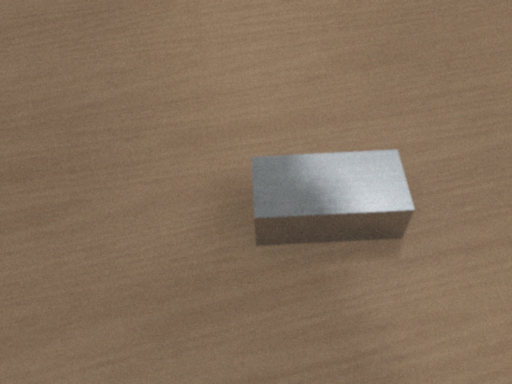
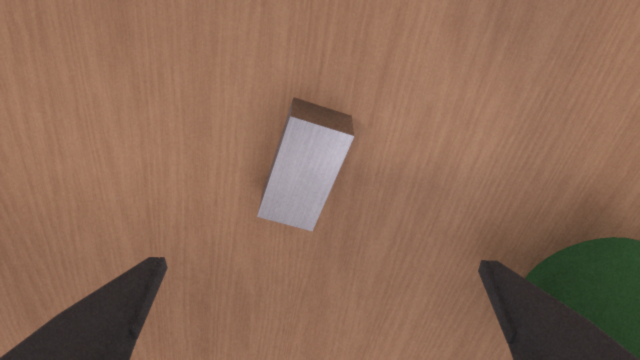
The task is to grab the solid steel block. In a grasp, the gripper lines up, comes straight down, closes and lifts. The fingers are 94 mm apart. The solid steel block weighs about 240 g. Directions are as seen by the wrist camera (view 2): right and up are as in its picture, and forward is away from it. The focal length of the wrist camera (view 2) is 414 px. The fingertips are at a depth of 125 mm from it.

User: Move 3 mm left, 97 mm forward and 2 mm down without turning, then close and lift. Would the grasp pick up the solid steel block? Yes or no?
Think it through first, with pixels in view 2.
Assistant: Open fingertips: (228, 229) and (403, 230)
Their height above the table: 7 mm
Way in: clear.
Between the pads: nothing. They close 8 mm to the side of it.
Answer: No

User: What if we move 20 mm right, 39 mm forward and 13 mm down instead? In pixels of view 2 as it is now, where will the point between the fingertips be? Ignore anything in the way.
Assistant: (371, 275)

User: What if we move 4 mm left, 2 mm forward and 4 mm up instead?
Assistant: (309, 249)

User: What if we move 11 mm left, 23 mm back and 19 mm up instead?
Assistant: (277, 206)

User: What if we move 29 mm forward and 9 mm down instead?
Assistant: (321, 272)
